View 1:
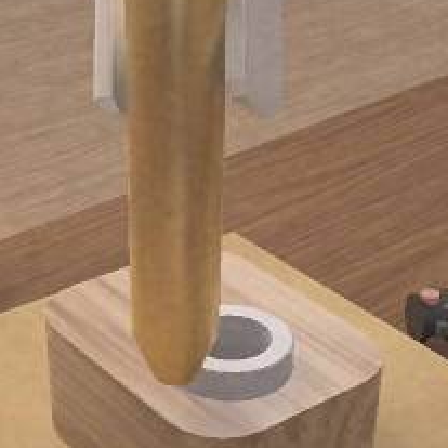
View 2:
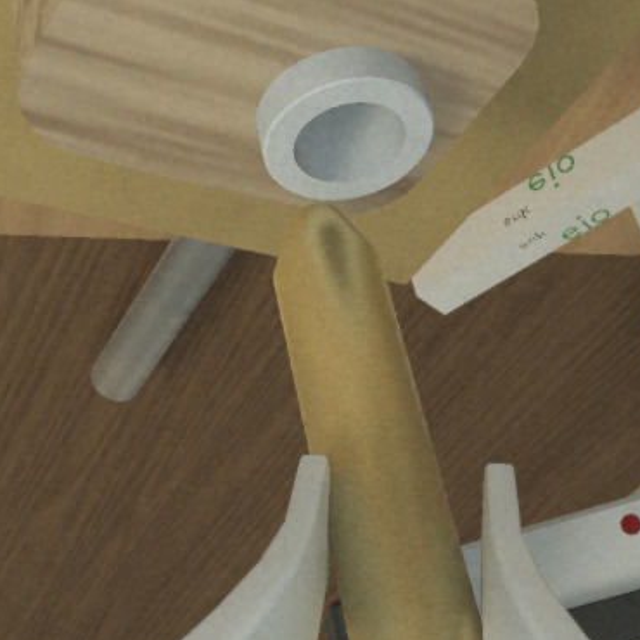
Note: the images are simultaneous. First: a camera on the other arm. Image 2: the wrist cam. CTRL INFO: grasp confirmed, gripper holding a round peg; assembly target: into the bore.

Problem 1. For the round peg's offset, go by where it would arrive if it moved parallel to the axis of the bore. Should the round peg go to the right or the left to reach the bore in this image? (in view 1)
The right
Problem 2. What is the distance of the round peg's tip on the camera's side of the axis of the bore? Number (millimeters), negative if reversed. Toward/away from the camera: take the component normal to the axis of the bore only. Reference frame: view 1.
12.8
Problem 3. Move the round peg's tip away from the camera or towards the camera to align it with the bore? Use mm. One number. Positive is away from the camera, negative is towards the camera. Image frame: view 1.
12.8
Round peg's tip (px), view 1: (175,373)
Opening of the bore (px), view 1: (230,337)
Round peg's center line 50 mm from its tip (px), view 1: (175,117)
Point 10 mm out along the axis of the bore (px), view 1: (232,292)
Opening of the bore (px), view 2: (349,143)
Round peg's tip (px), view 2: (315,221)
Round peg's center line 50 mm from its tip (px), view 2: (388,523)
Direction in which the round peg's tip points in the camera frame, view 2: [-0.18, -0.78, 0.60]
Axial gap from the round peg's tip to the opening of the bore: 0.2 mm
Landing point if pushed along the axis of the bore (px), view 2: (314,220)
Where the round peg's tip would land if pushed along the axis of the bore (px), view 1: (175,373)
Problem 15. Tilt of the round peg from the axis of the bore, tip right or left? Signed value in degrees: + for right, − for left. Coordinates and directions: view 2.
0
